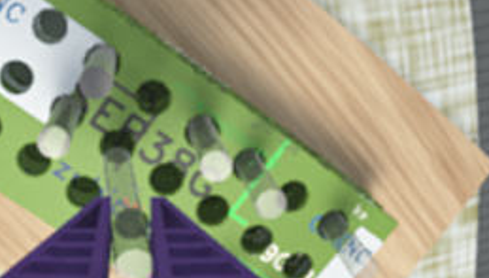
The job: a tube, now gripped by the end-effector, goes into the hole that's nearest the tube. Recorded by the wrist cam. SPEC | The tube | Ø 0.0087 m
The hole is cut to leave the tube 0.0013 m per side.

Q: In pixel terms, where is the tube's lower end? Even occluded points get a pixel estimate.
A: (116, 158)
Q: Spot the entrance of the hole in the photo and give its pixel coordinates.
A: (117, 146)
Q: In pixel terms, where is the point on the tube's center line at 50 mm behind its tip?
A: (130, 242)
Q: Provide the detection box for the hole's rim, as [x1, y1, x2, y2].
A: [99, 129, 134, 163]
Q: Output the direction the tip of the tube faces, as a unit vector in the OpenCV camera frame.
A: [-0.06, -0.33, 0.94]
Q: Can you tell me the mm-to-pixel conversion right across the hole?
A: 3.1
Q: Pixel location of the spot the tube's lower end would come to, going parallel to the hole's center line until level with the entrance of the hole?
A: (117, 152)
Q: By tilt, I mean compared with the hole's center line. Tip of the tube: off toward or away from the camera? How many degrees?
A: Toward, 5°
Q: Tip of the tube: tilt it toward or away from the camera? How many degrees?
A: Away, 5°
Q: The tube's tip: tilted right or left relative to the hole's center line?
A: left
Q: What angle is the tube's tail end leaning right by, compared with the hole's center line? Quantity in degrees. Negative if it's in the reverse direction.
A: 5
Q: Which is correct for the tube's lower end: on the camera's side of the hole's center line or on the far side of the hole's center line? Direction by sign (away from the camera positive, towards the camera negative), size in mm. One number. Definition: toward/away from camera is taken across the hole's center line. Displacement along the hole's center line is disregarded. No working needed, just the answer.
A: 2
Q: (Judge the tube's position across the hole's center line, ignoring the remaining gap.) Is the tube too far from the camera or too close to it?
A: Too far from the camera, by 2 mm.
